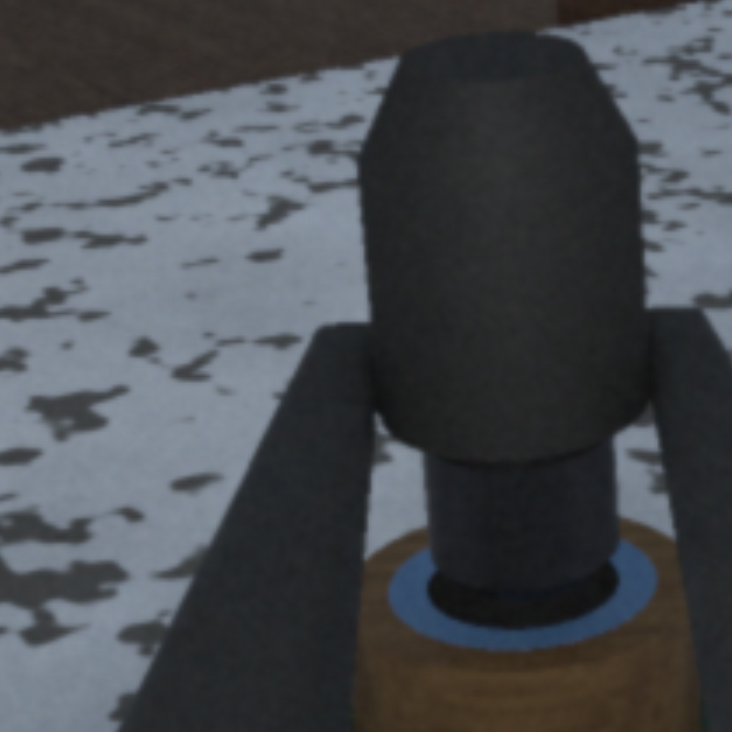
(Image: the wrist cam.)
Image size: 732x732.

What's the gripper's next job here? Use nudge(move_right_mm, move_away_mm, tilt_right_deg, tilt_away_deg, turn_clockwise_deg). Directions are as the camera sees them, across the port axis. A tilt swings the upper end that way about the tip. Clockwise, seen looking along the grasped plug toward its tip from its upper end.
nudge(-0.3, 3.6, 1, 2, 0)
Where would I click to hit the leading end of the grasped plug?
(527, 568)
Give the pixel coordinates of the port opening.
(523, 583)
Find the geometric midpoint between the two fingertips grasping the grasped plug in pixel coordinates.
(512, 338)
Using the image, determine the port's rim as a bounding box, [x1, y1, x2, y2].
[427, 540, 619, 630]
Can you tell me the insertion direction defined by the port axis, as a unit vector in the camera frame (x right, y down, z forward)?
[0.01, 0.96, 0.28]
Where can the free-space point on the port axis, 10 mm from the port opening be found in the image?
(518, 465)
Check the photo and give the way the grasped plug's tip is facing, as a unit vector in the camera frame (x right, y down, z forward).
[0.03, 0.95, 0.31]
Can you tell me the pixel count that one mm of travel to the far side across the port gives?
6.0
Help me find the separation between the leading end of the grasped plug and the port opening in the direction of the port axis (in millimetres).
3 mm
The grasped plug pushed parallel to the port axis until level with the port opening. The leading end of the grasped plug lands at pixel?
(528, 605)
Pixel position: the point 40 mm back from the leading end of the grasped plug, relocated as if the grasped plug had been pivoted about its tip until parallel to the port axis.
(505, 58)
